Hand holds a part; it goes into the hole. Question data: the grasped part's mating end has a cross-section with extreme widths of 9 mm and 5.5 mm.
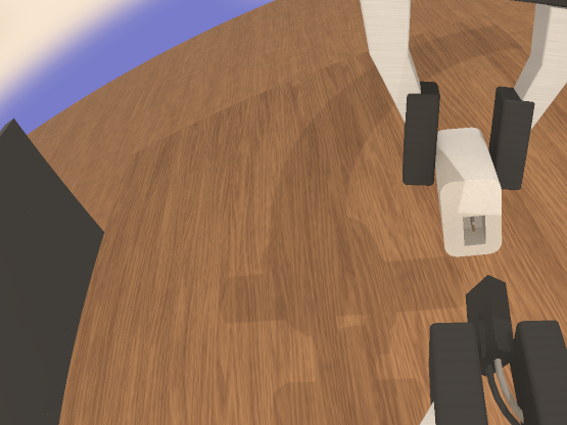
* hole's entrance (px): x=474, y=230
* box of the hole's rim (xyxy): [462, 215, 485, 245]
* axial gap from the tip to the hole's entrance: 23 mm
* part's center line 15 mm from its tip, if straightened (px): x=493, y=331
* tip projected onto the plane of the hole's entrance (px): x=474, y=234
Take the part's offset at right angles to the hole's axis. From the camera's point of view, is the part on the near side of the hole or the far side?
The far side.
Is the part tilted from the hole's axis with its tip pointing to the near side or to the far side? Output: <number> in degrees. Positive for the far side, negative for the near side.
-9
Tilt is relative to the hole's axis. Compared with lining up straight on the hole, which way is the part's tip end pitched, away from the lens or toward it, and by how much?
Toward the lens, 9°
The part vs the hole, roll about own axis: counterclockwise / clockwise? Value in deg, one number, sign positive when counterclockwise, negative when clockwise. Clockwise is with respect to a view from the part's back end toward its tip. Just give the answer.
-37
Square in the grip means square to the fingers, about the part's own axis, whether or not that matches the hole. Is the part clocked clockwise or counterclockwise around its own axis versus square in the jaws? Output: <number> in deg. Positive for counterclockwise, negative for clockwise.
-32
